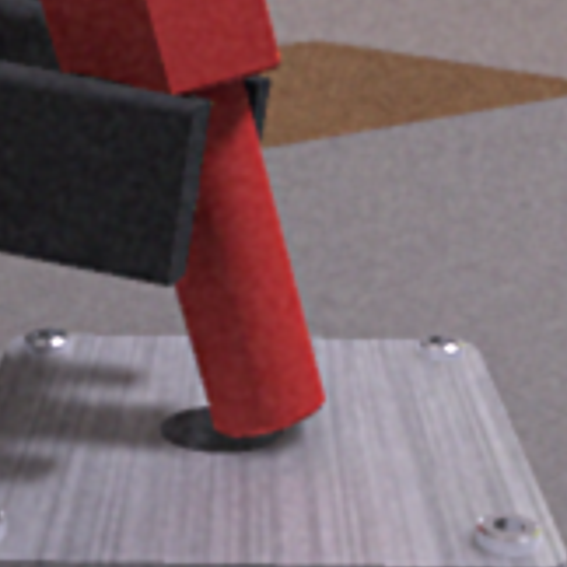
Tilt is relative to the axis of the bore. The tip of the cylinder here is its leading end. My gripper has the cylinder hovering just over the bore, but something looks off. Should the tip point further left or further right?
Further left.
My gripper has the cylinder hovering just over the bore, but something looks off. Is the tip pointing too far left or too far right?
Too far right.
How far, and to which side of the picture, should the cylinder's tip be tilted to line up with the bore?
16° to the left
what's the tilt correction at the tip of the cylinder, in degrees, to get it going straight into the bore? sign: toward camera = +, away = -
-8°
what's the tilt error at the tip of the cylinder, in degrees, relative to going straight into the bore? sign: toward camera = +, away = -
+8°
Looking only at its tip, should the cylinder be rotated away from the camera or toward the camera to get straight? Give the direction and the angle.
Away from the camera, 8°
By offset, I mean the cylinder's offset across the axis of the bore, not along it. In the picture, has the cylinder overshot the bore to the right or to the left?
It has overshot to the right.
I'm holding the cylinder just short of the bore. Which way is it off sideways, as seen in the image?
Right.
